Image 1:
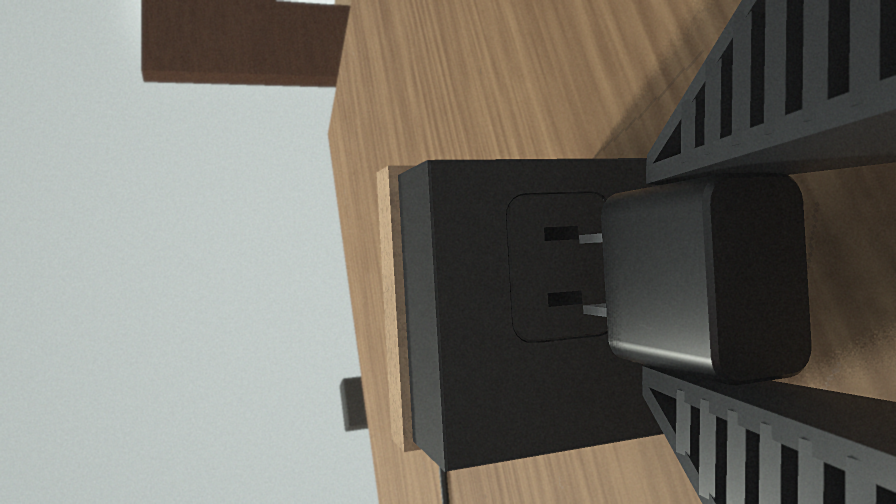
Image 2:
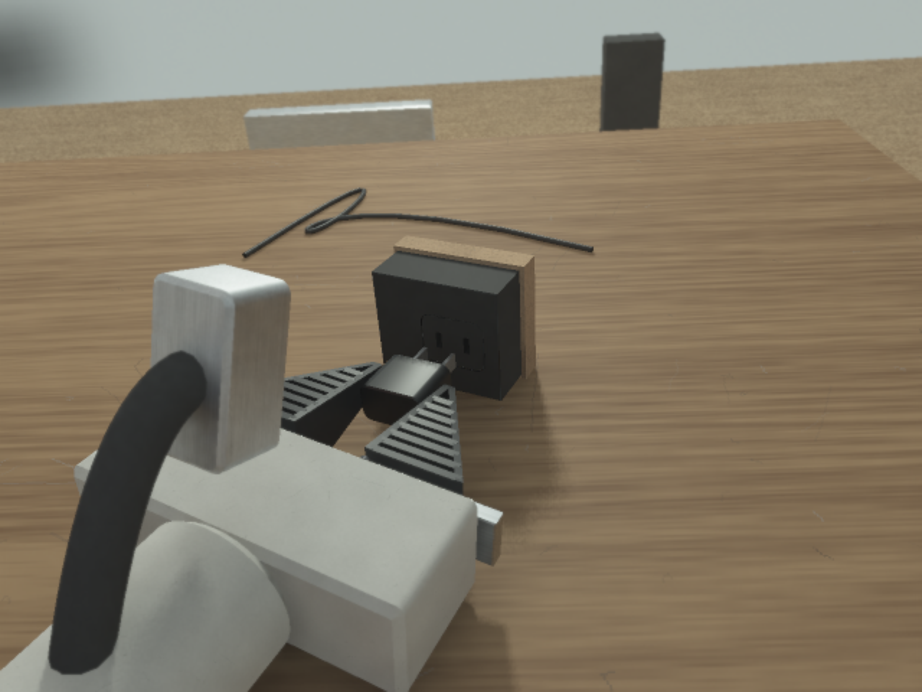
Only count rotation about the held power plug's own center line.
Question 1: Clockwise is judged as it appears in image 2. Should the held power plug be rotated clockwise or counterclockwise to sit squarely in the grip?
clockwise
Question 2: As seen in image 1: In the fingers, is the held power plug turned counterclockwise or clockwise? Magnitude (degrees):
5 deg counterclockwise
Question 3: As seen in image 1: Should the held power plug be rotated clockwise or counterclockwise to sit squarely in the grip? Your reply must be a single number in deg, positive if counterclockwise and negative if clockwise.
-5
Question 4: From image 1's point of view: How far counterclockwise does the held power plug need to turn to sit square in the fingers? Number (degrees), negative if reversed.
-5
